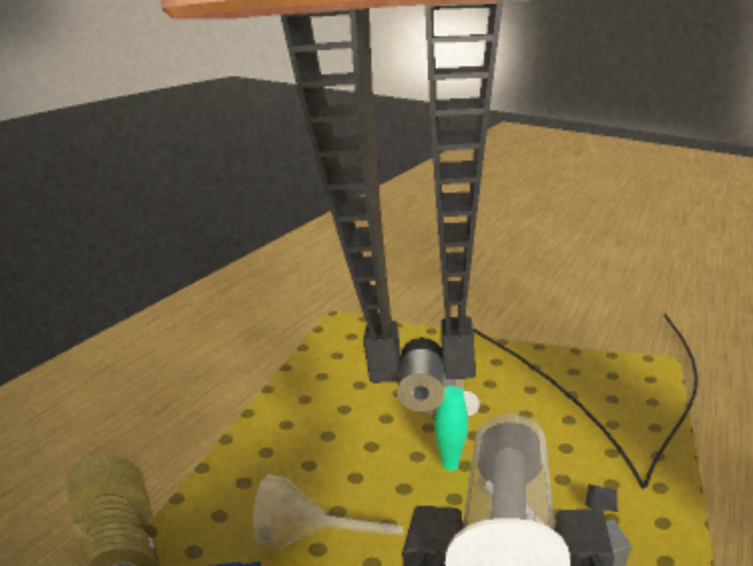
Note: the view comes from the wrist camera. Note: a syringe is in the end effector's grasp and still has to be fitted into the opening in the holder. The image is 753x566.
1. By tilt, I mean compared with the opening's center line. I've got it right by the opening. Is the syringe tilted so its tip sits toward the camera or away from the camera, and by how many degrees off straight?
Tip away from the camera, 11°

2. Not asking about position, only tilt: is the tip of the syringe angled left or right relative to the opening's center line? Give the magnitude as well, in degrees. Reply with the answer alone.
6° right

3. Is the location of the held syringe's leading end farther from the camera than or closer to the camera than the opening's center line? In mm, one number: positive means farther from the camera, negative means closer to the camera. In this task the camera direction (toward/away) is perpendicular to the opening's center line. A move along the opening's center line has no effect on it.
6

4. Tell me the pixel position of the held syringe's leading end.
[510, 418]

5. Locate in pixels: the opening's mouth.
[420, 393]

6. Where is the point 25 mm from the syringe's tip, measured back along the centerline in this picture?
[509, 456]

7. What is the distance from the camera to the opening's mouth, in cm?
20.3 cm

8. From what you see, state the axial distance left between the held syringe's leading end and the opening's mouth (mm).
8

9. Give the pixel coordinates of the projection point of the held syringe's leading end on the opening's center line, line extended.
[420, 407]

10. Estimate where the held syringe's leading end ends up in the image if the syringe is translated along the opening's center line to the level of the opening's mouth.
[508, 403]
